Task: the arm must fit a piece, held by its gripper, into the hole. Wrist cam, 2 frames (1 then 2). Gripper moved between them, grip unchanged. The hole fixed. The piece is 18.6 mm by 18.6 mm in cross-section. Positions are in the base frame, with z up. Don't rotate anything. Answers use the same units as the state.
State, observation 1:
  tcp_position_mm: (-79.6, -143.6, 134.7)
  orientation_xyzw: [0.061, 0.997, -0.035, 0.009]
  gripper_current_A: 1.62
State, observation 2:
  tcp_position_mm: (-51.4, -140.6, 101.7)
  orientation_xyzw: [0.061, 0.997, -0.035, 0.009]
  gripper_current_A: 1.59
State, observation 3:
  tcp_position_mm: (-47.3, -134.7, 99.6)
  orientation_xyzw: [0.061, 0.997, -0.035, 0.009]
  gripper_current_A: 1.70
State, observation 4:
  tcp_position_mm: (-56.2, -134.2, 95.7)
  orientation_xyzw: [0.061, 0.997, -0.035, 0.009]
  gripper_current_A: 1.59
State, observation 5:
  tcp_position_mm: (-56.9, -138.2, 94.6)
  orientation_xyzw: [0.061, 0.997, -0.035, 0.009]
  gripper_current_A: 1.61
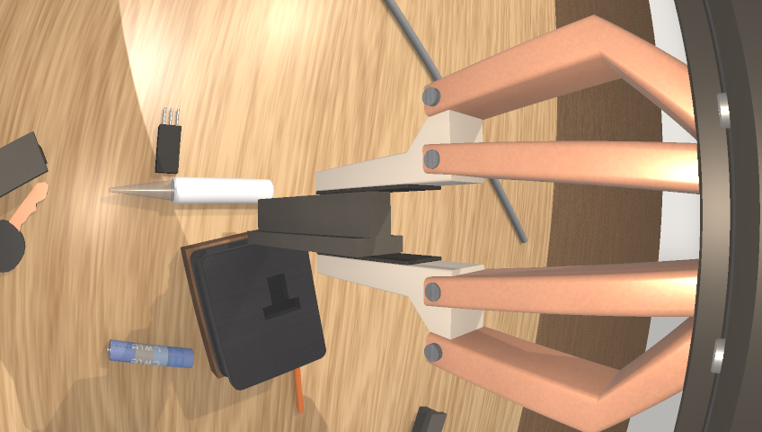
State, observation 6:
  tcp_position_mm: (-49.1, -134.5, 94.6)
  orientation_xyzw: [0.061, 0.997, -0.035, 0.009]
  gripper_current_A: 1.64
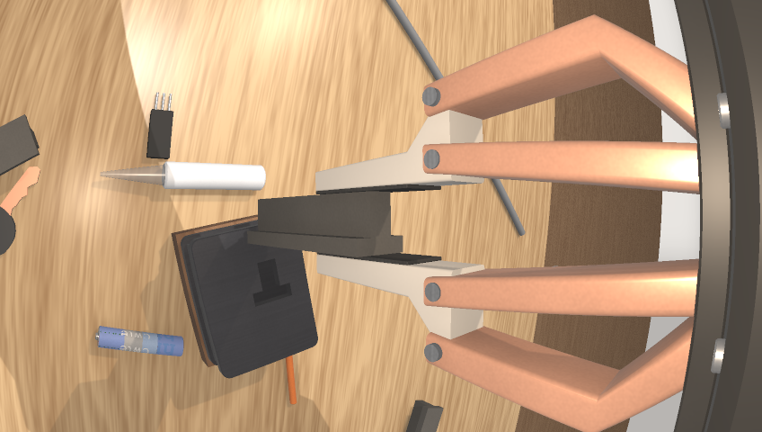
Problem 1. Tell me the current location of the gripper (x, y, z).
(-49.1, -134.5, 94.6)

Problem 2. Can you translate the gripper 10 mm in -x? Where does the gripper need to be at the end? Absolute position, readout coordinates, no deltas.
(-59.1, -134.5, 94.6)

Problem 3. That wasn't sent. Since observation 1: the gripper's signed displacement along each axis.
(30.5, 9.1, -40.1)
